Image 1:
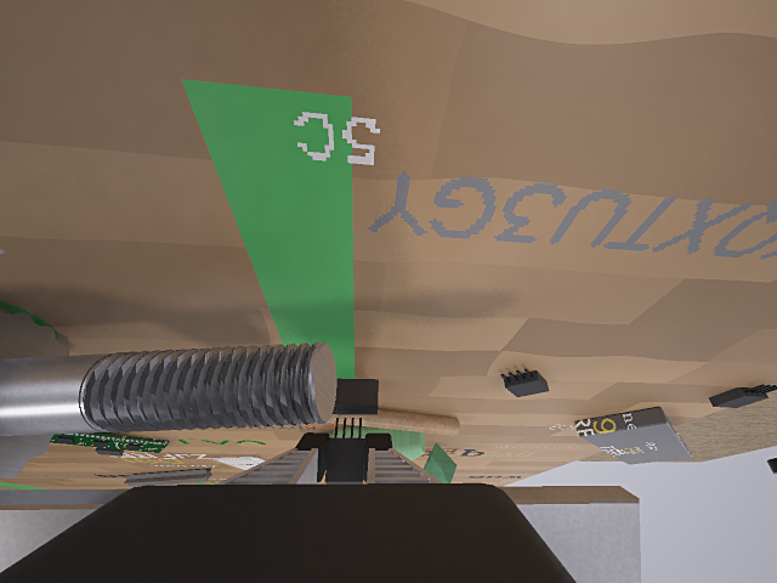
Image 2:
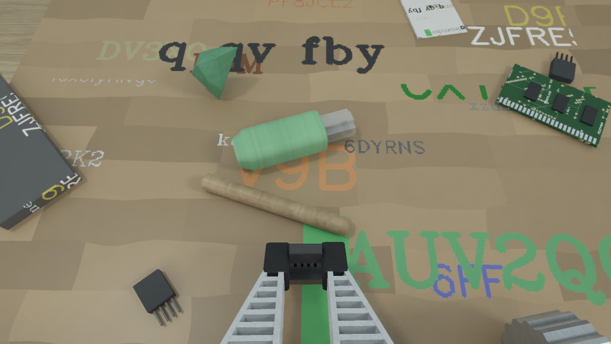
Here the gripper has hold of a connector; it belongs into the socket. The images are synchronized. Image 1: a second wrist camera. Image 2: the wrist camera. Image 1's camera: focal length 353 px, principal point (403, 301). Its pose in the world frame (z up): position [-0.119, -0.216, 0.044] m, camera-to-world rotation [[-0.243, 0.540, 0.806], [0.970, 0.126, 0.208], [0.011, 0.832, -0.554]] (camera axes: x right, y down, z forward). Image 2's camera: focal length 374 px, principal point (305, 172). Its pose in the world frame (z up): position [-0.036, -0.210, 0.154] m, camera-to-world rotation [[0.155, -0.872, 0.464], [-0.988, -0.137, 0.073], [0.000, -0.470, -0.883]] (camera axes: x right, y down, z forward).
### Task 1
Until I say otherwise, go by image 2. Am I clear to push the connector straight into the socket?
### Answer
Yes. It's lined up and straight, so guide it straight in.
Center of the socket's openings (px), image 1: (349, 409)
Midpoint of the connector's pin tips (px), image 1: (349, 418)
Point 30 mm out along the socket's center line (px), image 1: (342, 514)
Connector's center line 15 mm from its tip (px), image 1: (345, 467)
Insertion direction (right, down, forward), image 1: [-0.01, -0.83, 0.55]
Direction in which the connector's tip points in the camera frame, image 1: [-0.01, -0.83, 0.55]
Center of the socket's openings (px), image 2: (305, 265)
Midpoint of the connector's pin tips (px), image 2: (305, 263)
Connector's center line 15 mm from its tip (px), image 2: (305, 252)
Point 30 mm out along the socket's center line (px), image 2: (305, 241)
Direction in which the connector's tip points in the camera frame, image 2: [-0.01, 0.47, 0.88]
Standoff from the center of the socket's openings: 3 mm
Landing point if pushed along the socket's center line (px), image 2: (305, 265)
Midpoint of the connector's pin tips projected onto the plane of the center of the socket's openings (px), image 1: (349, 409)
